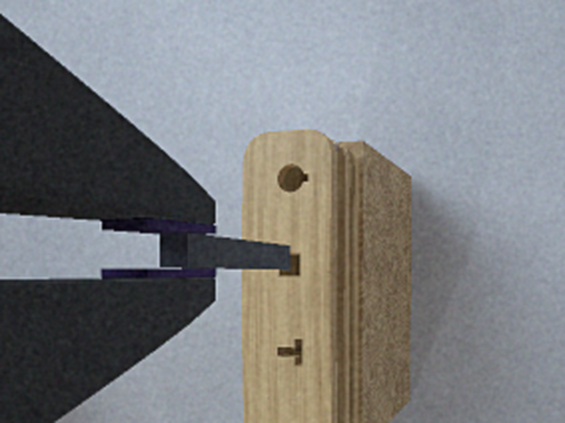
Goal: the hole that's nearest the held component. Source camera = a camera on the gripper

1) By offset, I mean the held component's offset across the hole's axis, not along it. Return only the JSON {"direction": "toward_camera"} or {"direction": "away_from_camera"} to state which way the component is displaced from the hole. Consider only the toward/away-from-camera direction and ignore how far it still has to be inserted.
{"direction": "toward_camera"}
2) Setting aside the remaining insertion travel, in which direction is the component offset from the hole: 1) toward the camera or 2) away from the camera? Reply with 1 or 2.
1
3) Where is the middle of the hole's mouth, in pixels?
[289, 265]
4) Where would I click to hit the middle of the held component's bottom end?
[279, 257]
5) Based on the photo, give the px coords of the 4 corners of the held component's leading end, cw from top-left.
[268, 245], [290, 245], [290, 269], [268, 269]
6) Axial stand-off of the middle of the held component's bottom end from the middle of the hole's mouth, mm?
25.6 mm
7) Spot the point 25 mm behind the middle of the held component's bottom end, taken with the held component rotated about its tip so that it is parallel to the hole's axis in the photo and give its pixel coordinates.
[247, 256]
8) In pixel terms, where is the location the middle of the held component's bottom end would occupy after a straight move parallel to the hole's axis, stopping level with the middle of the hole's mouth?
[305, 258]
